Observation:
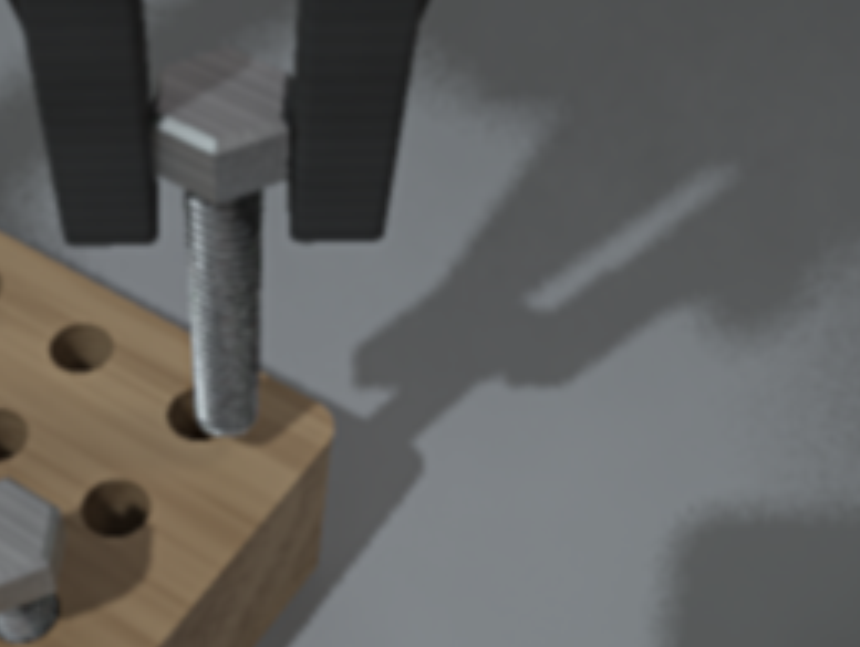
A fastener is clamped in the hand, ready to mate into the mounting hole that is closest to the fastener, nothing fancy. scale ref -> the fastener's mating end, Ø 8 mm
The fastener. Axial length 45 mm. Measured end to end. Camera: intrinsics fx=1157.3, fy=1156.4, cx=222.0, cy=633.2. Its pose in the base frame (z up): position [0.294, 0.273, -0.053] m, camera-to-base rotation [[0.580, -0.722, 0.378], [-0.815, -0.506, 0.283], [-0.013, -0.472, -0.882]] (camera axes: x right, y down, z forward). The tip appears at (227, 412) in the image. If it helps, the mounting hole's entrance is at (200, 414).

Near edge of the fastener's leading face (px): (228, 437)
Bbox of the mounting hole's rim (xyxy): [166, 388, 234, 441]
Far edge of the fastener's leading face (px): (226, 388)
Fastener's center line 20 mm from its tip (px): (225, 294)
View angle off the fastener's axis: 39.0°
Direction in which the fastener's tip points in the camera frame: [0.01, 0.47, 0.88]
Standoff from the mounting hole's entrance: 0.0061 m
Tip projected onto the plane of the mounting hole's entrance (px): (227, 443)
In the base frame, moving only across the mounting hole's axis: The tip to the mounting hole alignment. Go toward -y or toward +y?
+y
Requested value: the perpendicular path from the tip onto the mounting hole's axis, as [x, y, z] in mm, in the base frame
[1.8, 5.6, 0.0]
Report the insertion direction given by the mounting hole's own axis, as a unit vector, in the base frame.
[0.00, 0.00, -1.00]
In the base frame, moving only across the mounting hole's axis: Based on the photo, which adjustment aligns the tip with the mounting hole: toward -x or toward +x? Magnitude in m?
0.0018 m +x
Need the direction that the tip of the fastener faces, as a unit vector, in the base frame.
[0.00, 0.00, -1.00]
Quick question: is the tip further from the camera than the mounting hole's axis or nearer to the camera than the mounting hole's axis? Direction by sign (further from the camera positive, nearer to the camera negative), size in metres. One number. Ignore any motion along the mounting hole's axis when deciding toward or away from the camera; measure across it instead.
-0.0048
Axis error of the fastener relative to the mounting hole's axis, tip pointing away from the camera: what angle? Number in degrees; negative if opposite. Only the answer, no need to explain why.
0.0
